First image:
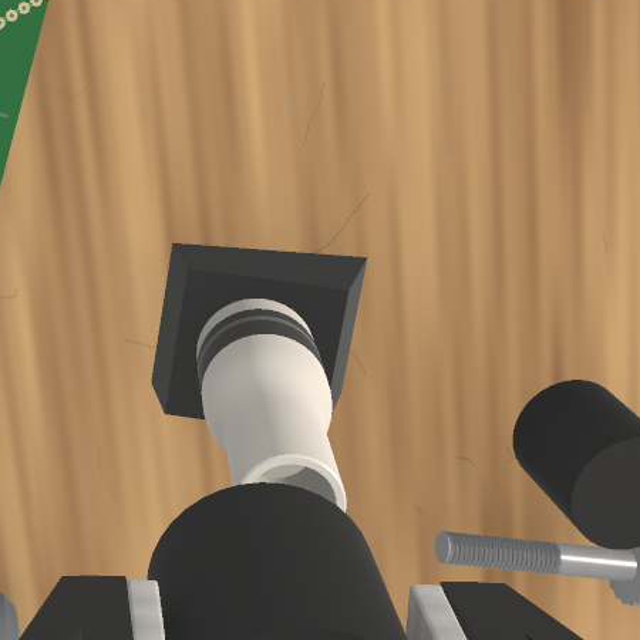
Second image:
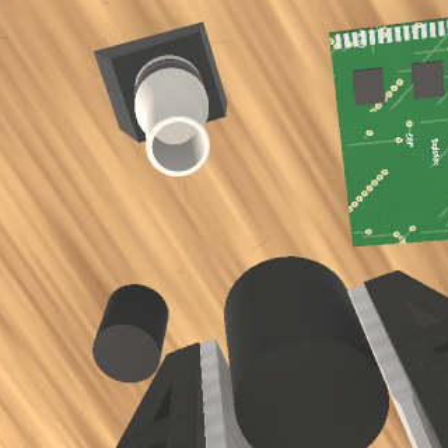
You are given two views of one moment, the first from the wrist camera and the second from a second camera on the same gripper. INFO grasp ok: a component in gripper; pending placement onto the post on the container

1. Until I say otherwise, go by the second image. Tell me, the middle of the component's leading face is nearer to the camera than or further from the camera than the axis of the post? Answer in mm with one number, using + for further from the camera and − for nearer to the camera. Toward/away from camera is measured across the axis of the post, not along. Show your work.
The second image: leading end at [287, 312], post at [178, 146]
The first image: leading end at [260, 582], post at [290, 505]
Let g be the gap along the axis, d the offset away from the second image's camera, and s the offset to the right in the second image
s ≈ 10.2 mm
In the second image it looks 25.6 mm out along the axis: 0.35 g + 0.93 d - 0.1 s = 25.6
In the first image it looks 5.4 mm out along the axis: 0.51 g - 0.79 d - 0.34 s = 5.4
Solving: g = 39.0 mm, d = 13.9 mm
Answer: +13.9

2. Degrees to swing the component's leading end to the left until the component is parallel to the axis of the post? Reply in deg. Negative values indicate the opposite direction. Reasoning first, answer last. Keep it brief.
Leading end at [287, 312]
10 mm back along its center line: [299, 358]
If it were straight, that would be at [303, 356]
The difference has a component of 4.0 px to the left
At about 7.74 px/mm, that's 4.0 / 7.74 = 0.5 mm
Its back end leans asin(0.5 / 10) = 3° that way, so its leading end points to the right
Answer: +3

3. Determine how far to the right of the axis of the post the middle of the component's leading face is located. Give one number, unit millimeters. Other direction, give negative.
+10.2
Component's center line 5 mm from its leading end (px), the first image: [270, 621]
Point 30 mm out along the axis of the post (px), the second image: [189, 217]
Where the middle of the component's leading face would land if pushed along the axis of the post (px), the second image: [247, 199]
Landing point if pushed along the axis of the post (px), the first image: [224, 375]
